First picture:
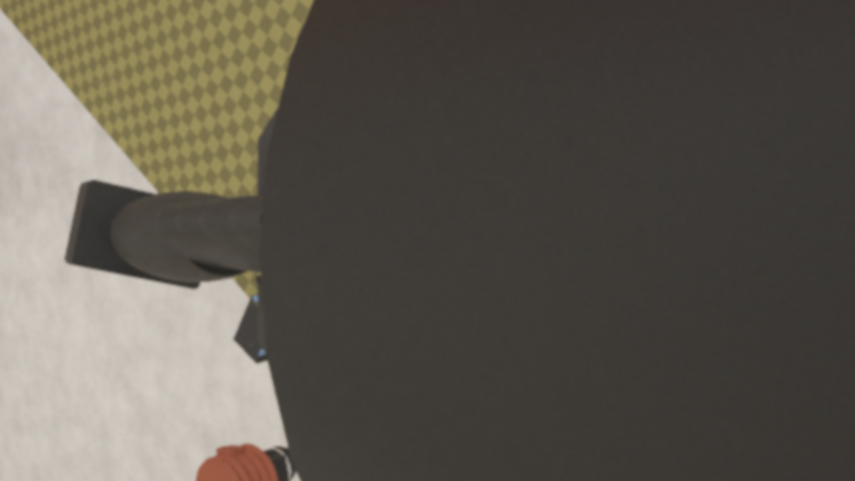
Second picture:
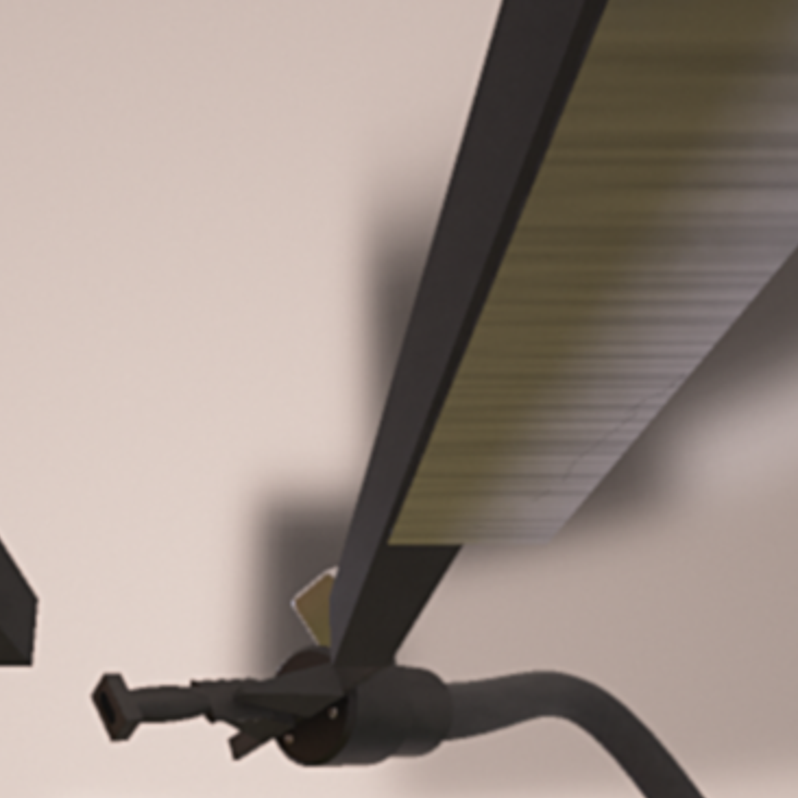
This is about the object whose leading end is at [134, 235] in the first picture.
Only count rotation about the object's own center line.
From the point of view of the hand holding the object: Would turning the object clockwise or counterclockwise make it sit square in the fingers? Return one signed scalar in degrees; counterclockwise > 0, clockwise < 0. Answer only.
12

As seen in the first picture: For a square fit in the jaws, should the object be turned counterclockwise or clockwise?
Counterclockwise
